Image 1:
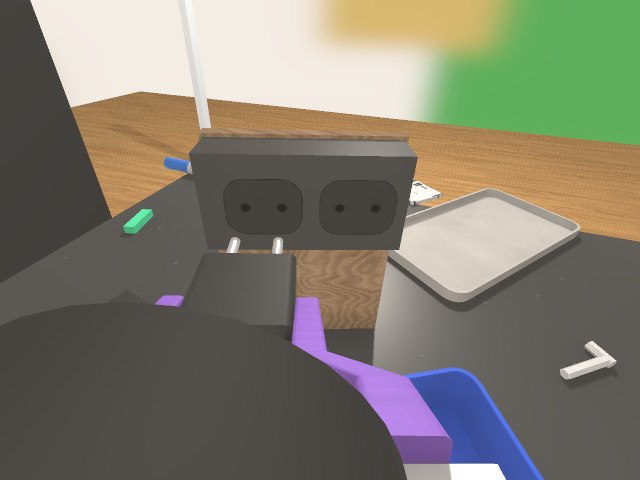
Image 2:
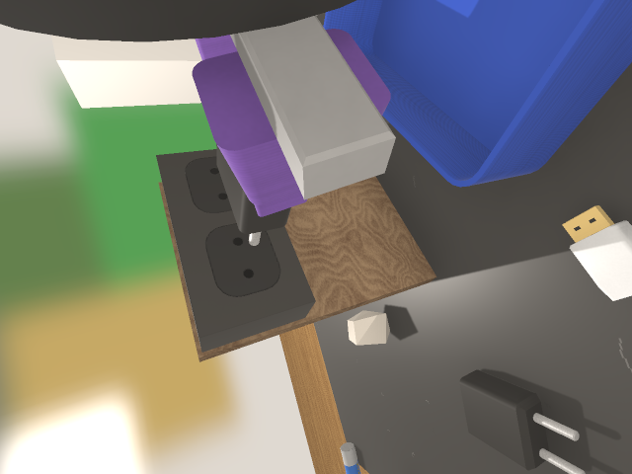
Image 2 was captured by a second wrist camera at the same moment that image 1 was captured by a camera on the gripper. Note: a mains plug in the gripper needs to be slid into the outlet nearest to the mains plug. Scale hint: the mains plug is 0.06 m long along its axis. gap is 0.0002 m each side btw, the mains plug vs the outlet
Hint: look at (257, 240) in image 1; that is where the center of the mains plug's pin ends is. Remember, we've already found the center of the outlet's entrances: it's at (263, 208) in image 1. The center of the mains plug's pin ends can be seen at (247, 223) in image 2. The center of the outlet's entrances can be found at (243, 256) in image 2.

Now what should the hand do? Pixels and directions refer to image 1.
It's lined up and straight, so slide it straight in.
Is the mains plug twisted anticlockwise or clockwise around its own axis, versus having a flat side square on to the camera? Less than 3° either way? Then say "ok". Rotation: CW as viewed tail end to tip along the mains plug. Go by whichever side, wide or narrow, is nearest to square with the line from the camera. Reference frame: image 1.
Anticlockwise
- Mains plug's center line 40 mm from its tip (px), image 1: (243, 305)
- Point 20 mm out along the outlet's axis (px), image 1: (259, 228)
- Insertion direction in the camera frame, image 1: [-0.04, -0.56, 0.83]
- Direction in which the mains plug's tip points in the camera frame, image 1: [-0.04, -0.56, 0.83]
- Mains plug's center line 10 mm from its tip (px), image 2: (248, 209)
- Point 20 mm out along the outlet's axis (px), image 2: (245, 235)
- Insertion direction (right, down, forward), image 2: [-0.24, 0.53, 0.82]
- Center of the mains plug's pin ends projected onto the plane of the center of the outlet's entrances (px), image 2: (243, 256)
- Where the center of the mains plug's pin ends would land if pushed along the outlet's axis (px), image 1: (264, 208)
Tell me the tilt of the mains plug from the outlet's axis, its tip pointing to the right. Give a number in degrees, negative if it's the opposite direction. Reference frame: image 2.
0
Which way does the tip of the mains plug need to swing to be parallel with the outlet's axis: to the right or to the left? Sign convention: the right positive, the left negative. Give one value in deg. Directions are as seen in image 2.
0
